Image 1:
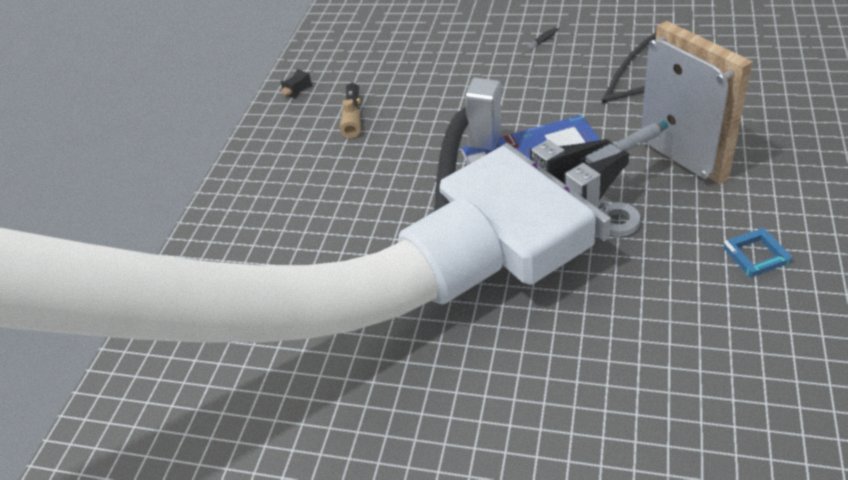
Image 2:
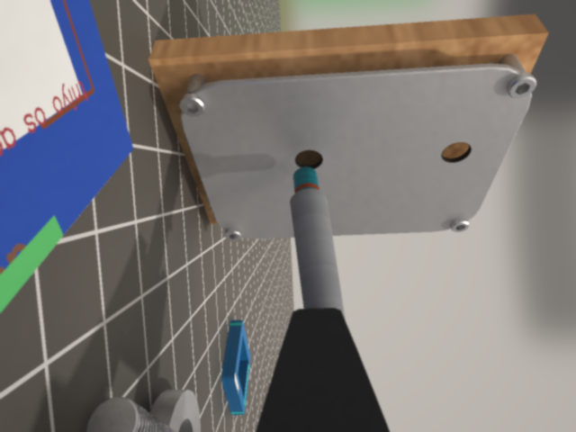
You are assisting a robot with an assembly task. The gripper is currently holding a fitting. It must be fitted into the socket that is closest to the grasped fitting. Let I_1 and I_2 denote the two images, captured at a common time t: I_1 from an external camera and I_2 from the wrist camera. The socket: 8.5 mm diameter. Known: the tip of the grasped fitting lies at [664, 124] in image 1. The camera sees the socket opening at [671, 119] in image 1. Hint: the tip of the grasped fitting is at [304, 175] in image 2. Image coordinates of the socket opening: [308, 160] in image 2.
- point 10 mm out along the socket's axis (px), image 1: [662, 125]
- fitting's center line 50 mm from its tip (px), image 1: [617, 148]
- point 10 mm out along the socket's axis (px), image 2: [309, 183]
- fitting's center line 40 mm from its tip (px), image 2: [321, 292]
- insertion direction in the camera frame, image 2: [0.00, -0.80, 0.60]
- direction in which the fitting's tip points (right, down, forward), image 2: [-0.08, -0.79, 0.61]
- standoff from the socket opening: 7 mm
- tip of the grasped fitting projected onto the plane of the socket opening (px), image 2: [304, 159]
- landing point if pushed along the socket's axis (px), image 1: [670, 121]

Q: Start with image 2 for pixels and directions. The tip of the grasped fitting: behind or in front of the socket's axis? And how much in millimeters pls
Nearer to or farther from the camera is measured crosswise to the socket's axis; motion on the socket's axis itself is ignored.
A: 0 mm

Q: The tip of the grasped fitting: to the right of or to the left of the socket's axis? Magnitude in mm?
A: left, 1 mm

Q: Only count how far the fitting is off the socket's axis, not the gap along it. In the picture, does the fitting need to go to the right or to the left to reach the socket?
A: It needs to go to the right.

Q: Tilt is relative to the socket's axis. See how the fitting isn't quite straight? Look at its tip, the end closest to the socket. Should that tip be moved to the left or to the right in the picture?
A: Right

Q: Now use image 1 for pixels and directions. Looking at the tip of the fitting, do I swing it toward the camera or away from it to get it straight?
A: Toward

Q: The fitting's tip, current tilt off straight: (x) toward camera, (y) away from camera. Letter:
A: y
